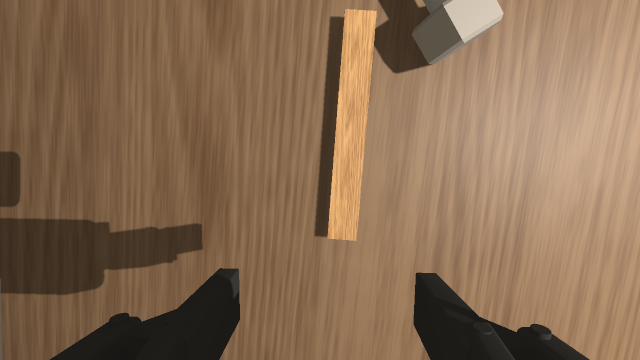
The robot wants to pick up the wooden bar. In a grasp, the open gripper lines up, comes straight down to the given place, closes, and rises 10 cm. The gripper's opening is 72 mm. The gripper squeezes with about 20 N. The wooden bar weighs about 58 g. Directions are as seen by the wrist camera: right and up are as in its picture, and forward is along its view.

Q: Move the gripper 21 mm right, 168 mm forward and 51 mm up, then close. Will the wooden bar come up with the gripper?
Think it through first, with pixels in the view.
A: Open fingertips: [307, 176] and [380, 177]
Their height above the table: 7 mm
Way in: clear.
The fingers overlap it by 9 mm from their tips.
They meet a corner or a slope.
That's too steep for friction to hold.
Answer: No.
